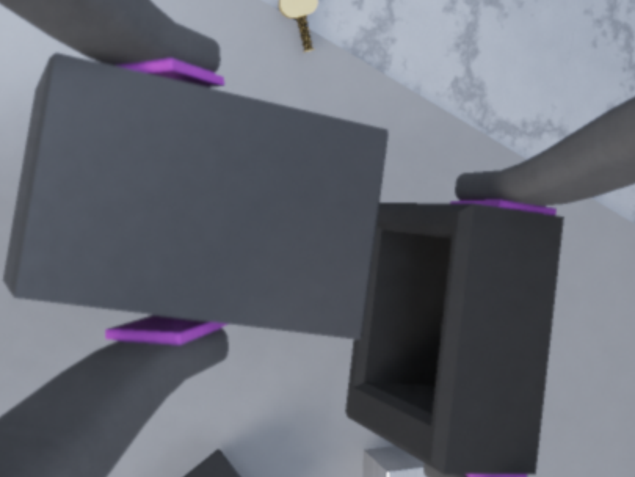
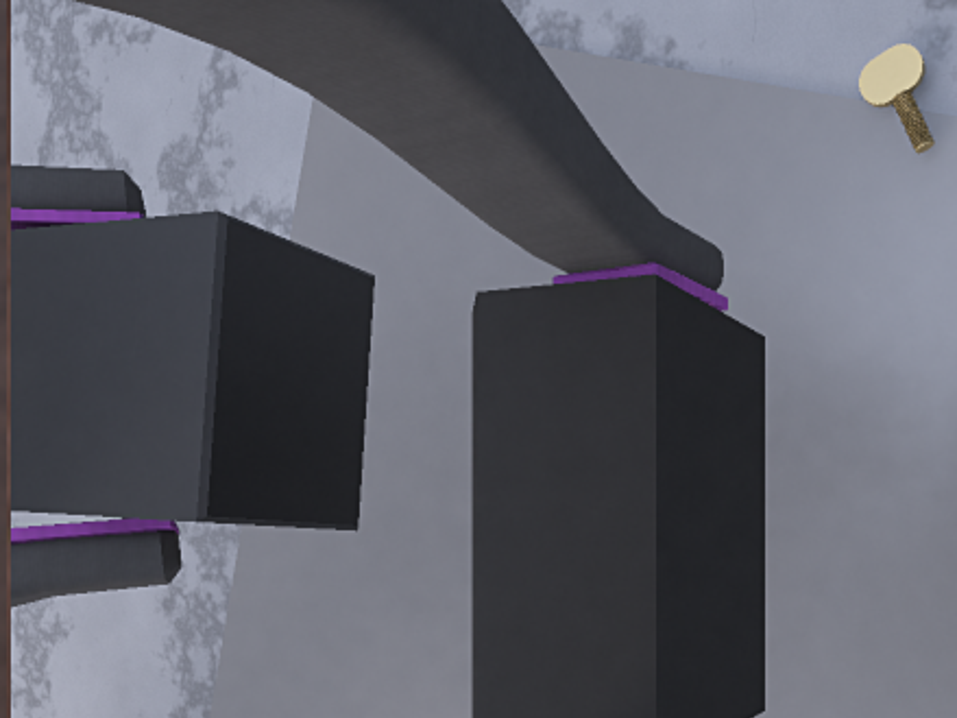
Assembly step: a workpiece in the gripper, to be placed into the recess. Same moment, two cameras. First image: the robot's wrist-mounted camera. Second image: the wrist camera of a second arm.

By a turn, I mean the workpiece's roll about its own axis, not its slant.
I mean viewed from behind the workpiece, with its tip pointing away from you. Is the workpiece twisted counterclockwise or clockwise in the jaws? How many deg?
2 degrees counterclockwise
